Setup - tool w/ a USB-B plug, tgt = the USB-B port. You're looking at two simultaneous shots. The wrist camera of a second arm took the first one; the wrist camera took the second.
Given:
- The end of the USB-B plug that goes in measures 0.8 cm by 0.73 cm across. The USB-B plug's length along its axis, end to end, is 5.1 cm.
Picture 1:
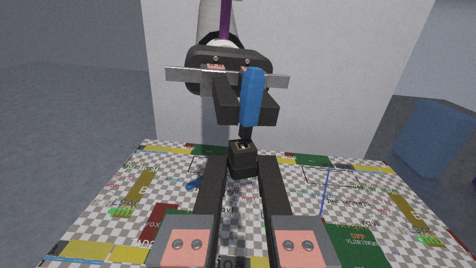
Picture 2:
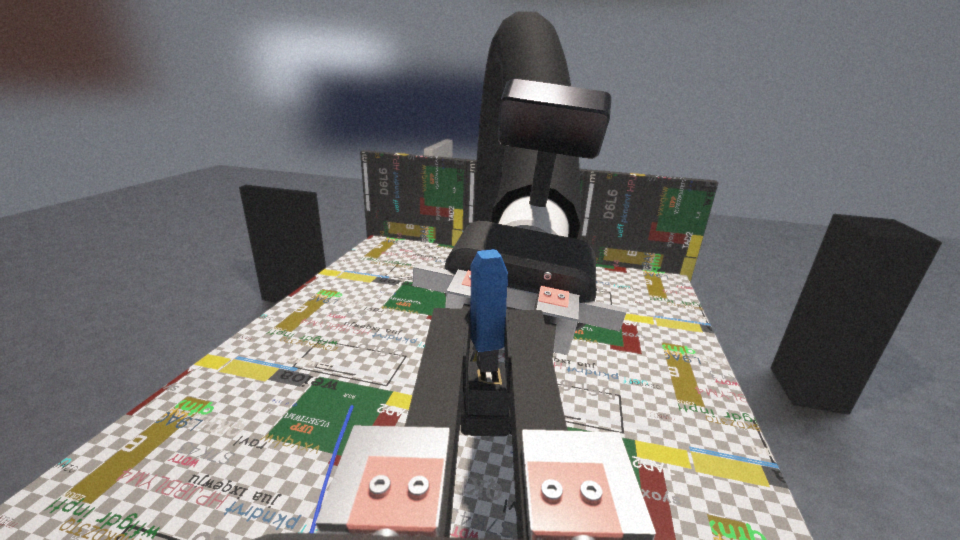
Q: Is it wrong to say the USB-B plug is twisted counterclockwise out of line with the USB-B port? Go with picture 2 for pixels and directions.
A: No
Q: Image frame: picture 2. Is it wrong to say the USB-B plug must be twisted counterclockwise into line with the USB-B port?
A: Yes
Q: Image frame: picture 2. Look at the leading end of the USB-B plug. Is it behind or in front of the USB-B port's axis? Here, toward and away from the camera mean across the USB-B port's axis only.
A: in front
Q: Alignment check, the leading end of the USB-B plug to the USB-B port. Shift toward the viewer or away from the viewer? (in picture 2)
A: away
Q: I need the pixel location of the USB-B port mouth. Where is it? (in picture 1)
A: (242,145)
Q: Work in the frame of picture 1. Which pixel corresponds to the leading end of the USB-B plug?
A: (244,137)
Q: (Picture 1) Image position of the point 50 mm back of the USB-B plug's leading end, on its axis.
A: (255,69)
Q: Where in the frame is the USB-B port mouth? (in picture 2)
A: (489,375)
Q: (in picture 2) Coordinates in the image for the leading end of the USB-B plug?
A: (486,366)
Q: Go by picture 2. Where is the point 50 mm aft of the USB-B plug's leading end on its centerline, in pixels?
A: (489,256)
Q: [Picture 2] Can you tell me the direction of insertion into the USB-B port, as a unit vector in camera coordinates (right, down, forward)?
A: [-0.10, 0.90, 0.41]
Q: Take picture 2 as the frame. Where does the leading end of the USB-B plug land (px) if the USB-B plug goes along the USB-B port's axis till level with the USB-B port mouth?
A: (485,377)
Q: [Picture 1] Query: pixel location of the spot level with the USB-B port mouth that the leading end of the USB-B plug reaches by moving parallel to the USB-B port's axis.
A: (244,144)
